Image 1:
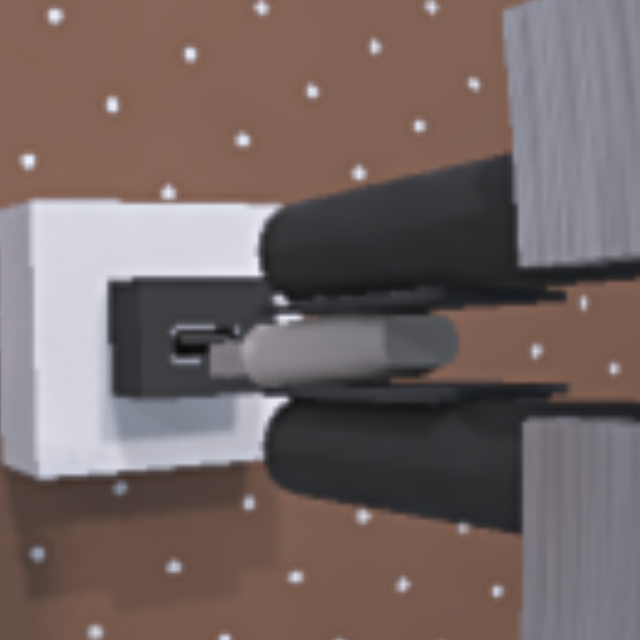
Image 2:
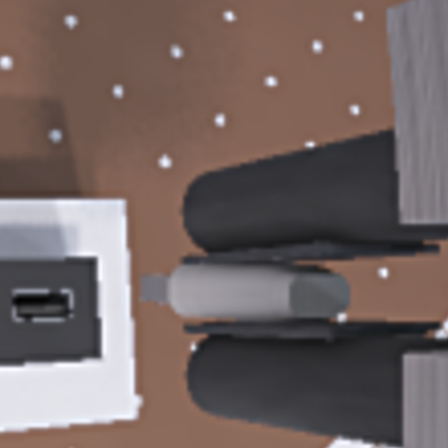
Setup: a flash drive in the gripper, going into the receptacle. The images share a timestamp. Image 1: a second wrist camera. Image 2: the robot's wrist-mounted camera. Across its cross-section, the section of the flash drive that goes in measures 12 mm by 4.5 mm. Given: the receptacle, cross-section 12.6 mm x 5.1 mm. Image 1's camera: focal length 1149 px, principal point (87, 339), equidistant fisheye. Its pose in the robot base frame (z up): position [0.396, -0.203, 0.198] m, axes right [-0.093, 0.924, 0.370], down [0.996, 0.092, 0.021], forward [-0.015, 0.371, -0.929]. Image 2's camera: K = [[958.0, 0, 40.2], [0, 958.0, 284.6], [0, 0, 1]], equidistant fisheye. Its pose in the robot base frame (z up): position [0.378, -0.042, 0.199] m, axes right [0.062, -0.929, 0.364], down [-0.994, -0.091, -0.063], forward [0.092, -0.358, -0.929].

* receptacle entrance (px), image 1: (206, 343)
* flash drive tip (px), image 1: (246, 359)
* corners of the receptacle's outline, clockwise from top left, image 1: (173, 329), (237, 327), (238, 356), (174, 359)
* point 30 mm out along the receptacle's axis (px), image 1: (298, 348)
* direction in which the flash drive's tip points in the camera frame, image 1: [-0.36, 0.07, 0.93]
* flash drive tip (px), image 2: (170, 287)
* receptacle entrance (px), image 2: (42, 305)
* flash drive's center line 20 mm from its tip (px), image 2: (234, 290)
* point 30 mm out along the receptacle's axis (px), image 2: (107, 297)
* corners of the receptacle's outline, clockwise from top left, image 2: (12, 293), (71, 291), (72, 316), (13, 319)
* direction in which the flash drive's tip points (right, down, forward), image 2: [-0.37, -0.03, 0.93]
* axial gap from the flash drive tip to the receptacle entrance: 32.9 mm
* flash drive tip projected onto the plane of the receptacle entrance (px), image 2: (91, 296)
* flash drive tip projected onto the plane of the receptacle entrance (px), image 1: (150, 352)
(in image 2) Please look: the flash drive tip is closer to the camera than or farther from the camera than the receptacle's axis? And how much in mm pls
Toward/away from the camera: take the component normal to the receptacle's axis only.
10.8 mm farther
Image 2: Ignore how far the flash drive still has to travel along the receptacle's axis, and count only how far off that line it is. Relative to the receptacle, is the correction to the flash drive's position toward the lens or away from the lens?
Toward the lens
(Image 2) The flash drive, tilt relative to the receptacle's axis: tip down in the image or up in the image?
up
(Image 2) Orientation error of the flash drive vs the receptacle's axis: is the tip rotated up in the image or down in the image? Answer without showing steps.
up
